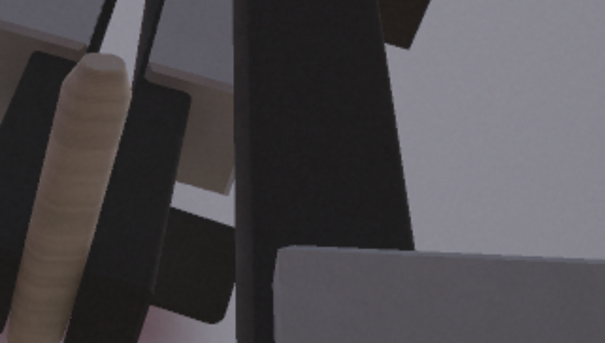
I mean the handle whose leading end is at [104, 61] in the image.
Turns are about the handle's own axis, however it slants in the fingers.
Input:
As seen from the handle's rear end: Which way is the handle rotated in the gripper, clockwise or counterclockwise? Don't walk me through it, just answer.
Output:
Clockwise
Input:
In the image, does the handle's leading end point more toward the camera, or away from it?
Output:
Toward
